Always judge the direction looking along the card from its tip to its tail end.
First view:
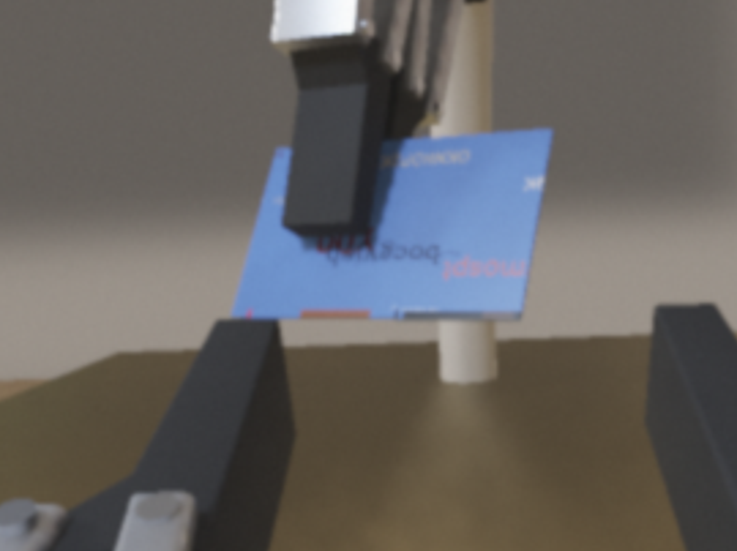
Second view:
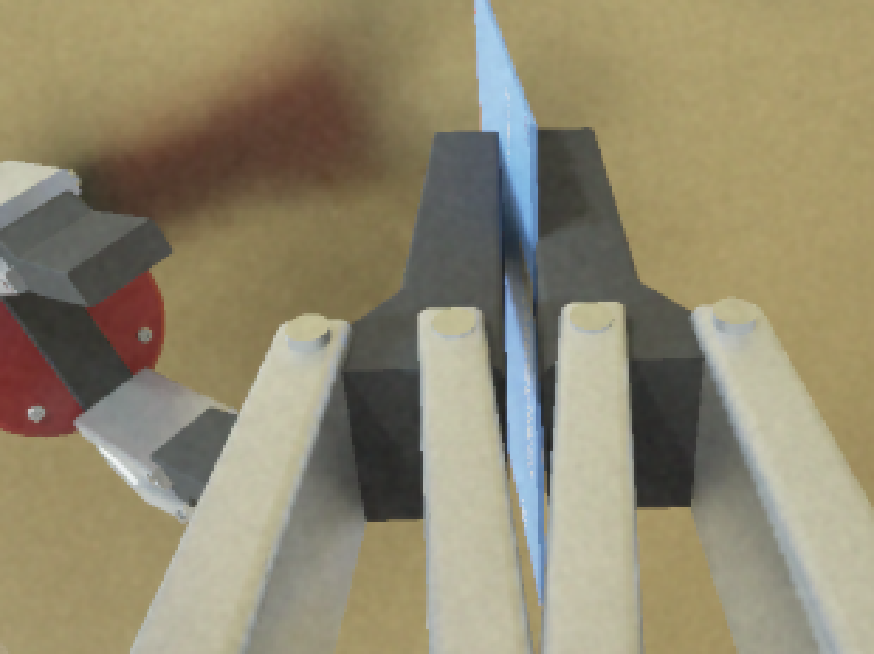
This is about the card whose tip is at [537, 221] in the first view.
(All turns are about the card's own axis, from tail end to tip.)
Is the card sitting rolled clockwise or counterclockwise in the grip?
Clockwise

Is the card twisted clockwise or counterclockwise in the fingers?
Clockwise

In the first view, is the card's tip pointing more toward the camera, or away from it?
Toward

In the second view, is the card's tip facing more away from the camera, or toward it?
Away
